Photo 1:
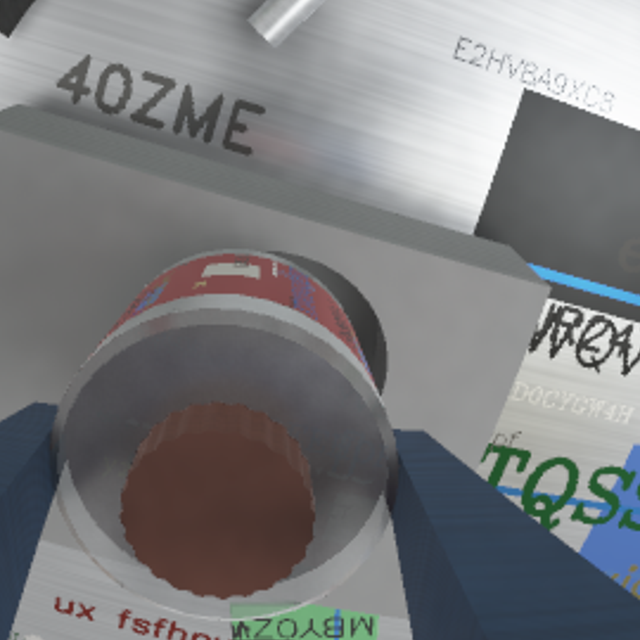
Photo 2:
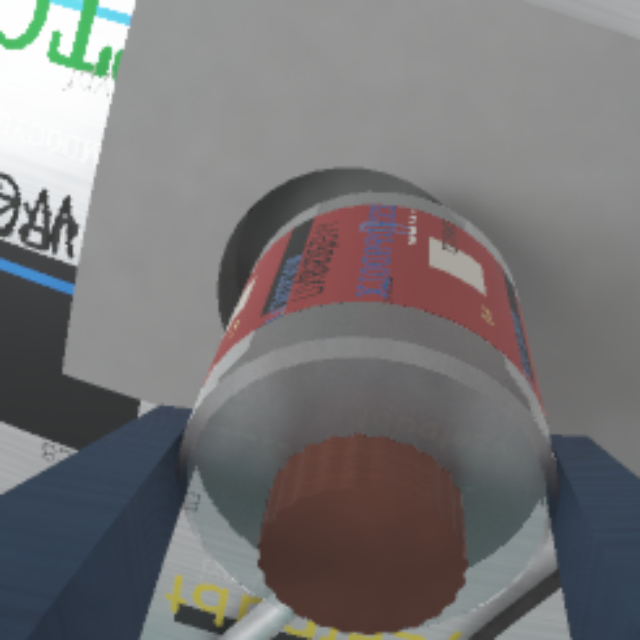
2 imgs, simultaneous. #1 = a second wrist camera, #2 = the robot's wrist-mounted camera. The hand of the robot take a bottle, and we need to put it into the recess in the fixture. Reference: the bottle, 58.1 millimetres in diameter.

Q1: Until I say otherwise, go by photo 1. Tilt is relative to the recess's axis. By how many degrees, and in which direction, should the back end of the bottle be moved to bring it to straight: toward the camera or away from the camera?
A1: 8°, away from the camera
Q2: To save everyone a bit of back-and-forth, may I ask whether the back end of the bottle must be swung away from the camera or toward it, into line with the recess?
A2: Away
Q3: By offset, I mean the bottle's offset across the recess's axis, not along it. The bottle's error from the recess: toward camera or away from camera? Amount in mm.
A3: Toward camera, 1.4 mm.
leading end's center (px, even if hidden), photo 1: (237, 368)
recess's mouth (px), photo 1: (267, 366)
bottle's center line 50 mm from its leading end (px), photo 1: (225, 452)
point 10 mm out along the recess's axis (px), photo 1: (267, 385)
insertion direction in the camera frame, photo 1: [-0.10, -0.21, 0.97]
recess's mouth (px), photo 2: (350, 302)
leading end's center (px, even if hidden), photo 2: (382, 318)
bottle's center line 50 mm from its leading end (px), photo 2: (369, 460)
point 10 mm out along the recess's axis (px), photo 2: (346, 317)
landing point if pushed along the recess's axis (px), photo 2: (383, 310)
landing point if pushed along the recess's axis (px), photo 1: (237, 359)
